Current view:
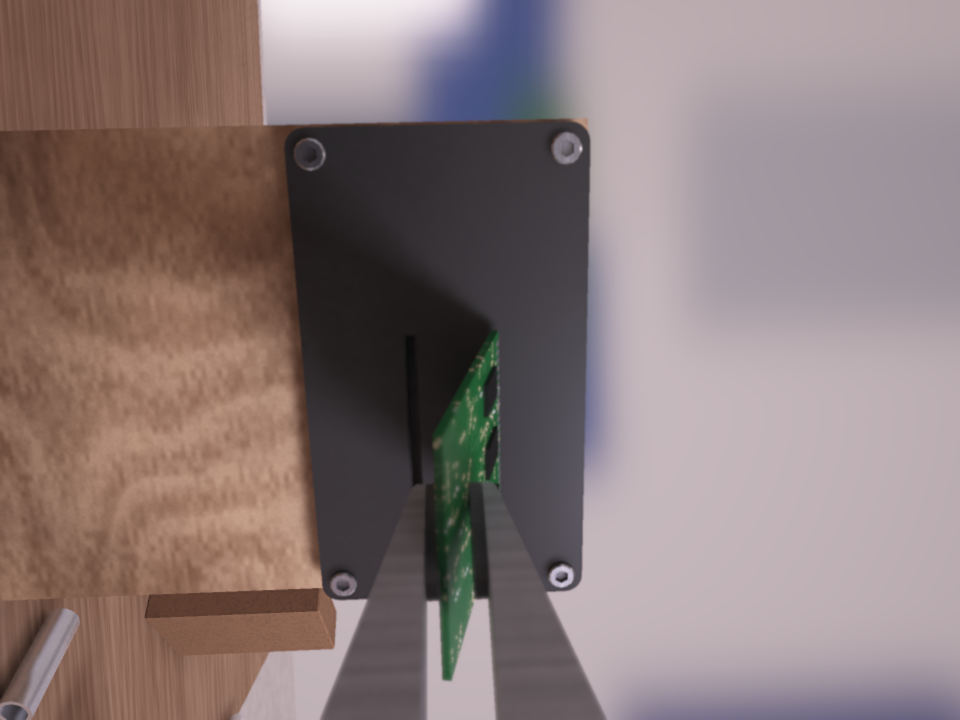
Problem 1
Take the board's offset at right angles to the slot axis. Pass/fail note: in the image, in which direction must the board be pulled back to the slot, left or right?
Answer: Left
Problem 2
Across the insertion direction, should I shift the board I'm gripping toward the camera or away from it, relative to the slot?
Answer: I should shift it away from the camera.
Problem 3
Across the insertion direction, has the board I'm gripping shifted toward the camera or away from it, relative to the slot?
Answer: It has shifted toward the camera.
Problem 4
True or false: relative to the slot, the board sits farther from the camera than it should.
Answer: False
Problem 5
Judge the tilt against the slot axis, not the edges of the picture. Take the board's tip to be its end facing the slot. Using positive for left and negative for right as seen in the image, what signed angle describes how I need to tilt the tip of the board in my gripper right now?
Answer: 12°
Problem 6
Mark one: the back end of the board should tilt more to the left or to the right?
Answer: right
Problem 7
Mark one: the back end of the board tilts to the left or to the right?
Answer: left
